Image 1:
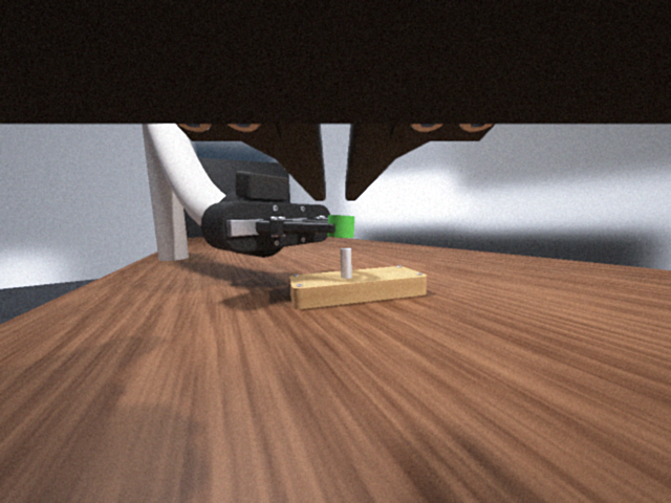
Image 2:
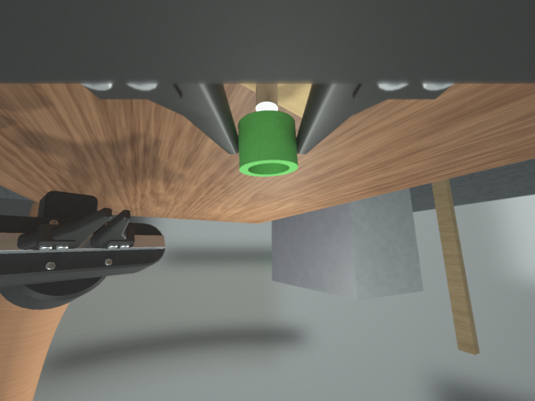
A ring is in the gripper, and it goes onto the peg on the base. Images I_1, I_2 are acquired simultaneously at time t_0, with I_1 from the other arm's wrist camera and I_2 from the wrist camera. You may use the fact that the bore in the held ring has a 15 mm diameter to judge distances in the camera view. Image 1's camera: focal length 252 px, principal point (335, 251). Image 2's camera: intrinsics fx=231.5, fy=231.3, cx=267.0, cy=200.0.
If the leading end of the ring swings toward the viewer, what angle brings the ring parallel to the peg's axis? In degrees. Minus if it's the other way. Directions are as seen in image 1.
0.2

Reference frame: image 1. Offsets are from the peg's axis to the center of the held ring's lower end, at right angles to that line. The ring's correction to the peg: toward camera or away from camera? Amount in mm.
Toward camera, 2.4 mm.

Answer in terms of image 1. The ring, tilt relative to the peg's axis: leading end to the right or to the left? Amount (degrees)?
5.2° left

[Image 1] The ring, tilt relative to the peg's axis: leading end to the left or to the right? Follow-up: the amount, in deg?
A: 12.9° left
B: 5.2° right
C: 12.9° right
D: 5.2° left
D
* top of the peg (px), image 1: (345, 248)
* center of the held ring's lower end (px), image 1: (340, 236)
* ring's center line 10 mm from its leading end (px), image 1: (341, 224)
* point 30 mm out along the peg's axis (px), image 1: (344, 210)
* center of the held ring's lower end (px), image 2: (266, 124)
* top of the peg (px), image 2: (266, 108)
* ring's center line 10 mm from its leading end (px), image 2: (267, 150)
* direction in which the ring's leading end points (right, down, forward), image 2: [-0.05, -0.99, 0.14]
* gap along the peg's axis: 9.4 mm
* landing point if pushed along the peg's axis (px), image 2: (266, 102)
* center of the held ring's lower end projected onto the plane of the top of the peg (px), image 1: (340, 248)

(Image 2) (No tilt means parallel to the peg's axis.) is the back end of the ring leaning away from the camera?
yes

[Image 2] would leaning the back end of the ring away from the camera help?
no
